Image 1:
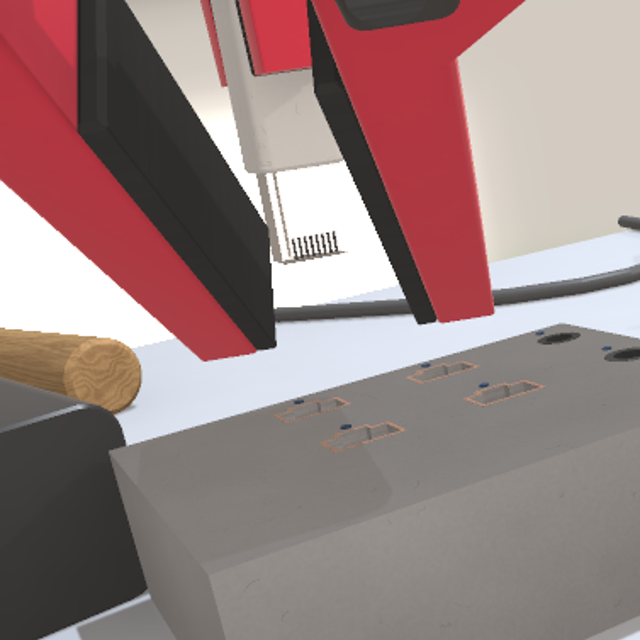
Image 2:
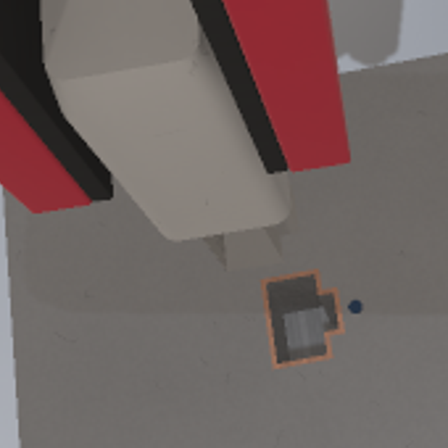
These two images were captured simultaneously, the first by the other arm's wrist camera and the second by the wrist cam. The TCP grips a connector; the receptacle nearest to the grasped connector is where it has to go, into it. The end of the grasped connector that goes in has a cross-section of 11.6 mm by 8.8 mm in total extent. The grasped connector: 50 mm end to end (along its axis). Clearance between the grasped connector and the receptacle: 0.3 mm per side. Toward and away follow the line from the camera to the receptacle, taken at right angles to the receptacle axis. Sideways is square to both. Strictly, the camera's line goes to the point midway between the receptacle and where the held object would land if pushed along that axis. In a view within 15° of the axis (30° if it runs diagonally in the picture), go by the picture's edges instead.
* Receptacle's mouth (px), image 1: [362, 436]
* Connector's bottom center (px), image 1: [311, 257]
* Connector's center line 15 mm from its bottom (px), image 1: [294, 167]
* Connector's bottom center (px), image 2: [250, 221]
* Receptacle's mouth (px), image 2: [296, 318]
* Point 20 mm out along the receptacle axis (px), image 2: [271, 272]
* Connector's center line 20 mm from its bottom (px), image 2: [210, 153]
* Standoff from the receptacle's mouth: 32.8 mm
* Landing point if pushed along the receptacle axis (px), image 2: [295, 305]
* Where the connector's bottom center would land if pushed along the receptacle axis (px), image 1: [352, 439]
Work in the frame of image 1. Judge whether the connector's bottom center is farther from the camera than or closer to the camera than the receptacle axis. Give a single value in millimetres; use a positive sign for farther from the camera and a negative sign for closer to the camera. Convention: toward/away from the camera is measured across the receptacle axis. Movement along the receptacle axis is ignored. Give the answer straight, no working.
-0.4
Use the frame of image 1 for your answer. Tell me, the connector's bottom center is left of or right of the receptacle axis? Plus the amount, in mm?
1.8 mm left
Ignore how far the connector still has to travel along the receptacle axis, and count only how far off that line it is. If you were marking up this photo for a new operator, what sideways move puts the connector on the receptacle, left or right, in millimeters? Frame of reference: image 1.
Right, 1.8 mm
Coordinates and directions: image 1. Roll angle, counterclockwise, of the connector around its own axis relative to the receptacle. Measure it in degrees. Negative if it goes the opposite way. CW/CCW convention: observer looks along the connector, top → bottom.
-1.8
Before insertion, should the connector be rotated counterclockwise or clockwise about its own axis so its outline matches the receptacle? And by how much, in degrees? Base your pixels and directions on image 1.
1.8° counterclockwise
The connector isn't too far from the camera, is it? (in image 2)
Yes, it is.
